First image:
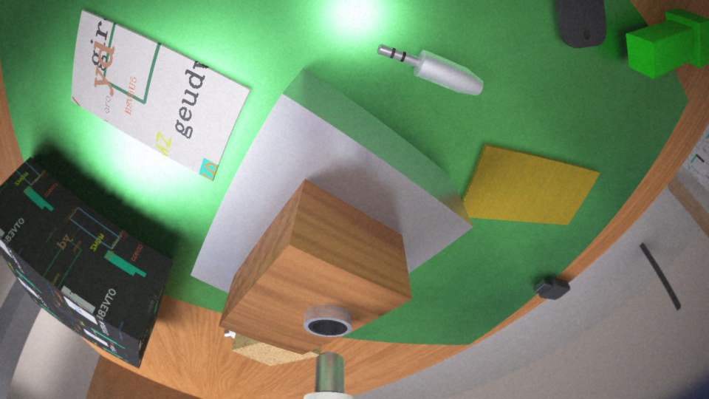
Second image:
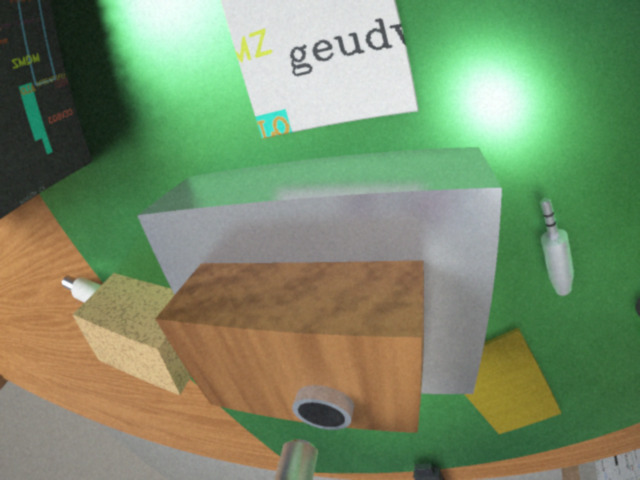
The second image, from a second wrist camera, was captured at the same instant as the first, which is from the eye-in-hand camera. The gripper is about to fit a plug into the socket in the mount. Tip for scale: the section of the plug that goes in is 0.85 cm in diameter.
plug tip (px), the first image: x=329, y=355
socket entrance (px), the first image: x=327, y=328
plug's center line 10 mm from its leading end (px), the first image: x=329, y=385
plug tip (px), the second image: x=301, y=445
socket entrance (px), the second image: x=321, y=415
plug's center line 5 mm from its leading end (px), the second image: x=297, y=462
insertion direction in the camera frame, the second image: [0.26, -0.54, 0.80]
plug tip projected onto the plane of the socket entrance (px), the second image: x=309, y=420
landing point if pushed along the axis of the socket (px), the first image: x=330, y=334
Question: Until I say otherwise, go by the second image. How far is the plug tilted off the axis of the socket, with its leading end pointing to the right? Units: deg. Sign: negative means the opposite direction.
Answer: -5
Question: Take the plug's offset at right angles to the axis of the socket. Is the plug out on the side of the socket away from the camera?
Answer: Yes
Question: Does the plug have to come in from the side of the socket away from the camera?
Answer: Yes
